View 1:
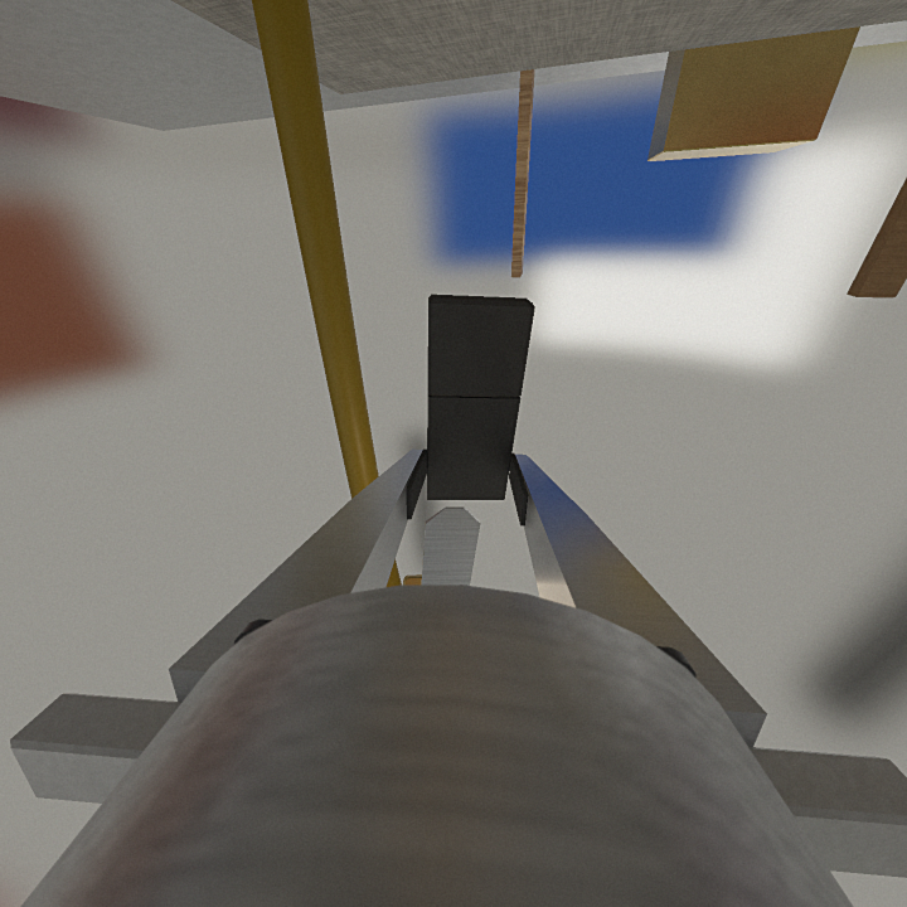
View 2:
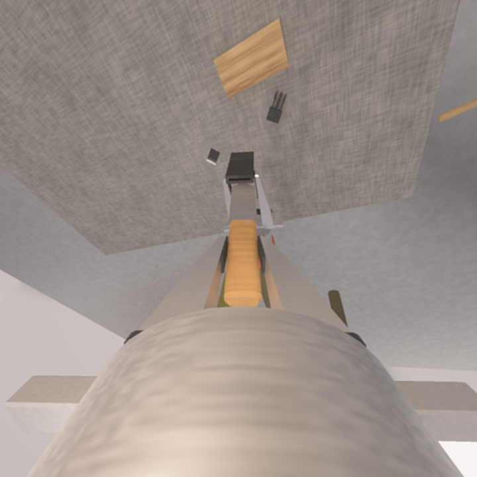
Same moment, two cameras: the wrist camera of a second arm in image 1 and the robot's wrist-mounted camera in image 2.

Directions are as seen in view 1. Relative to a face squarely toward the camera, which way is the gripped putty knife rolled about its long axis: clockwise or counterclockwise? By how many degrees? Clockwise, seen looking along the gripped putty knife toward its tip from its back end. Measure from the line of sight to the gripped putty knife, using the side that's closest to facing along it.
clockwise, 11°

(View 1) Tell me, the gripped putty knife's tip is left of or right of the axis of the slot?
left

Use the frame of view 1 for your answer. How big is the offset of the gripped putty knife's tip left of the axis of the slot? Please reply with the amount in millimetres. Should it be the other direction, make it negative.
+3.7

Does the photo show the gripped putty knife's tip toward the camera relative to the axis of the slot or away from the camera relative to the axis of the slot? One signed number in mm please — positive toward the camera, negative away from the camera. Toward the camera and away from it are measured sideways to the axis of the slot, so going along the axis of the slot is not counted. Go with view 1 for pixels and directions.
+2.0

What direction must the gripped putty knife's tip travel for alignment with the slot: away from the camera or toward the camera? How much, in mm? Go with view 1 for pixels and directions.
away, 2.0 mm

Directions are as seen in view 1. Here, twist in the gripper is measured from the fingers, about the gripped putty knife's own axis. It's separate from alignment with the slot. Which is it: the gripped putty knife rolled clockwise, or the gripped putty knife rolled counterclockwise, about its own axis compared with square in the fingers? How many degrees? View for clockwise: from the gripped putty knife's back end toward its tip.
0°

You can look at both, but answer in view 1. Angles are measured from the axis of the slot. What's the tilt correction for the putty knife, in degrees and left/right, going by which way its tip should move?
2° left

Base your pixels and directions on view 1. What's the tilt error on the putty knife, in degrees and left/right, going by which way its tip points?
2° right
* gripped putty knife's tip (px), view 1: (454, 507)
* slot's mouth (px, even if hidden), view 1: (465, 492)
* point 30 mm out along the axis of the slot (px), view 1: (460, 545)
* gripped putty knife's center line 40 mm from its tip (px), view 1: (447, 573)
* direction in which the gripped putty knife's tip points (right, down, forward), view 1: [0.09, -0.84, -0.53]
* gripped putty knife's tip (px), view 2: (243, 183)
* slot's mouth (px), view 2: (239, 179)
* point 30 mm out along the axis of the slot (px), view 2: (237, 193)
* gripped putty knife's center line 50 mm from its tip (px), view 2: (243, 211)
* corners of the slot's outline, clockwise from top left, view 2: (228, 178), (250, 177), (250, 180), (228, 181)
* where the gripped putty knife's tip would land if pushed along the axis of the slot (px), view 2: (243, 180)
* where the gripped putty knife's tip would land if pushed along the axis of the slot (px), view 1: (455, 495)
